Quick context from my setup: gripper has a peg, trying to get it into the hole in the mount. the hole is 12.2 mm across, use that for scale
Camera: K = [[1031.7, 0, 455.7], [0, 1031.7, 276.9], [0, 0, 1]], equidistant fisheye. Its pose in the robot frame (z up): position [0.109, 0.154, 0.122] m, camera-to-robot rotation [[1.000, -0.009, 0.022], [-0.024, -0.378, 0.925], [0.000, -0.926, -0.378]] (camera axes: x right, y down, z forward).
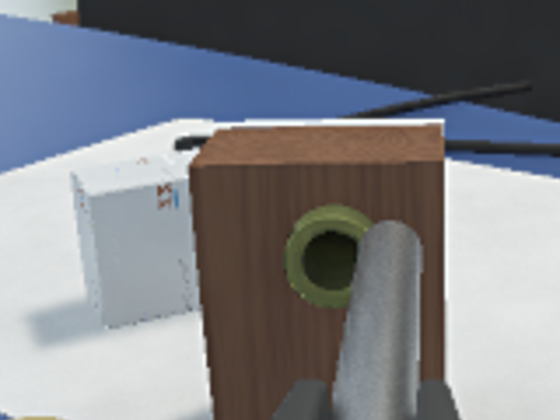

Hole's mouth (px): [332, 263]
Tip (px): [390, 250]
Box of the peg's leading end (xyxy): [359, 221, 421, 278]
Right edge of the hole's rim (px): [363, 268]
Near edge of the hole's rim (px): [337, 233]
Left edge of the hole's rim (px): [301, 258]
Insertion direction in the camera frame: [-0.02, -0.38, 0.93]
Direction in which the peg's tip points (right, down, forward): [-0.02, -0.38, 0.93]
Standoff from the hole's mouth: 6 mm
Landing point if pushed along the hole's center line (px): [391, 238]
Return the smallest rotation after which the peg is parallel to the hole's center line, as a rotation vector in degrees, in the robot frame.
[0, 0, 0]
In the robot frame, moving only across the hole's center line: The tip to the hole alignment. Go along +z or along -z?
-z
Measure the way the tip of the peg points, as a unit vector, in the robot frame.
[0.00, 1.00, 0.00]
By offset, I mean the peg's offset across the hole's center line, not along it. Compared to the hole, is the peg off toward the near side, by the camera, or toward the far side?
Toward the near side, 7 mm.
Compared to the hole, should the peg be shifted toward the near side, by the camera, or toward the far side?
Toward the far side, 7 mm.
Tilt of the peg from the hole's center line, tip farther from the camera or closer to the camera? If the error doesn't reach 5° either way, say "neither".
neither
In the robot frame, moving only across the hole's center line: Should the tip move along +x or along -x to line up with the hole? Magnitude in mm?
-x, 11 mm
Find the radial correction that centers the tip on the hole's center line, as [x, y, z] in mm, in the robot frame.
[-11.3, 0.0, -5.0]
